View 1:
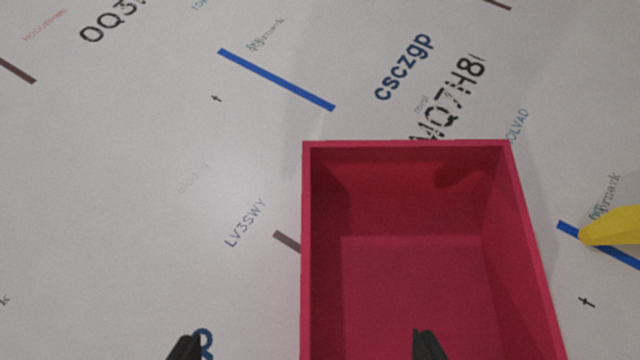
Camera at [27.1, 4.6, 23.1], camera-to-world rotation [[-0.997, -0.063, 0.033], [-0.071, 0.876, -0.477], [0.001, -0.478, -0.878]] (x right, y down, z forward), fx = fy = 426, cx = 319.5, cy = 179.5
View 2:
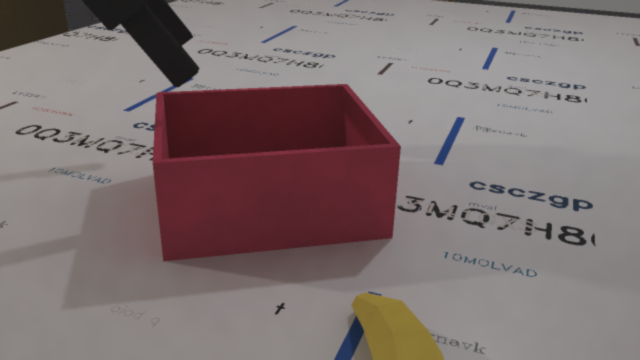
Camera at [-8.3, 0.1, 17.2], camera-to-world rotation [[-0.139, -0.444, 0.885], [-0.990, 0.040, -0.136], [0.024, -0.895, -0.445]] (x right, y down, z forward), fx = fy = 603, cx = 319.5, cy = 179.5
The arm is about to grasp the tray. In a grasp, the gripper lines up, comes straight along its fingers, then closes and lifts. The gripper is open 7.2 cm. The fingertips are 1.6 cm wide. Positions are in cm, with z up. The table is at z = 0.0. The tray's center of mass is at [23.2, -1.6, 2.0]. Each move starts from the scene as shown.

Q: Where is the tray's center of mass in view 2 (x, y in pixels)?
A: [267, 171]

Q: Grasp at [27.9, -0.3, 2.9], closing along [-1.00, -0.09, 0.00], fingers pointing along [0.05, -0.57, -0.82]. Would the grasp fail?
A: No

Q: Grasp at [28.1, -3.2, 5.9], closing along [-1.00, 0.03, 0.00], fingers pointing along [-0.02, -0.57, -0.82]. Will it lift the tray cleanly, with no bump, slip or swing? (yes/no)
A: no

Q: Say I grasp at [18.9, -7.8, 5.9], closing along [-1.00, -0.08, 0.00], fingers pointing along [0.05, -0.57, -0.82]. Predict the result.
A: The fingers miss it, and close on air.

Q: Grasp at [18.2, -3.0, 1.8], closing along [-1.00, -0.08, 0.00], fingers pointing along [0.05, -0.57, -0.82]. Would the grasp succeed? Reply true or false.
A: true

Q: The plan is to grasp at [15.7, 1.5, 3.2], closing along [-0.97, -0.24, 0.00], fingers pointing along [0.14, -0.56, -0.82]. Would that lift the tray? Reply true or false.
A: false
